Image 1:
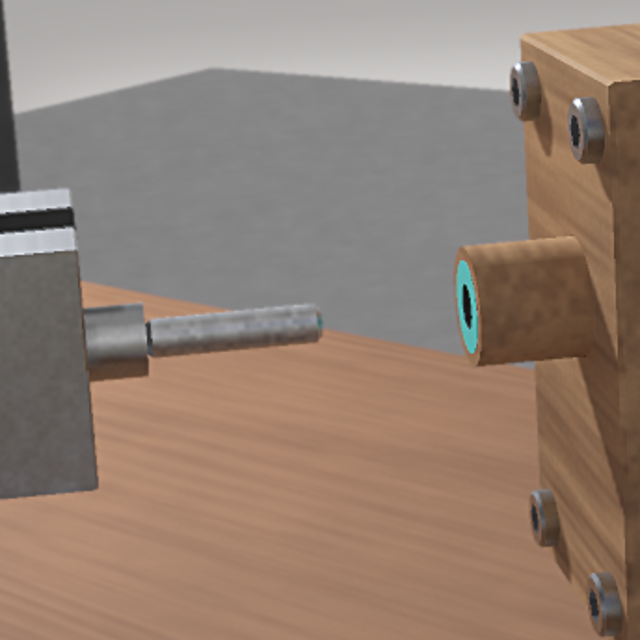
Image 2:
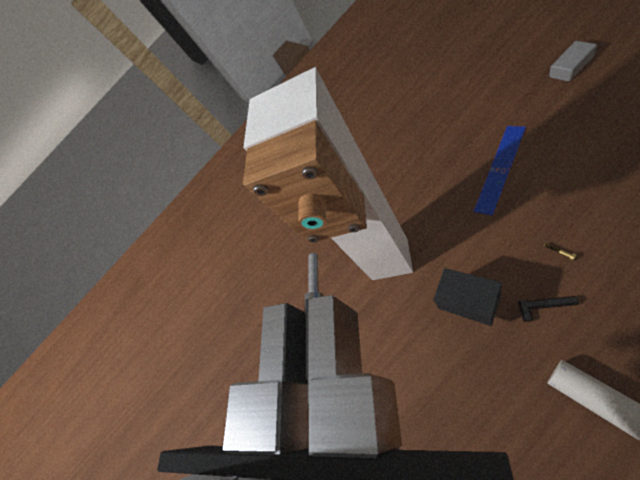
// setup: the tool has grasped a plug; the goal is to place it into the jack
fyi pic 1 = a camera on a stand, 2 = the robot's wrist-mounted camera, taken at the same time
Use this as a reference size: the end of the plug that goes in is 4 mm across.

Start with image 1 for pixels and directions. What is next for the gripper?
It's lined up and straight, so push it straight in.
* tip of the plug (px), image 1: (320, 322)
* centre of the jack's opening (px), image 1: (467, 306)
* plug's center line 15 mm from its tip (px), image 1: (174, 336)
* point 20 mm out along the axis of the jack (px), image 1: (273, 324)
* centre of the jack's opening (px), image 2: (312, 223)
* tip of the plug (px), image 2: (313, 254)
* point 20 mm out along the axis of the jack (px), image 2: (312, 264)
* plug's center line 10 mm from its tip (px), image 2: (313, 276)
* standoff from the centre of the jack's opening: 15.2 mm
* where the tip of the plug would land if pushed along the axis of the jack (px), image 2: (313, 223)
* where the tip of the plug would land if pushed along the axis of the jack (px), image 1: (467, 308)
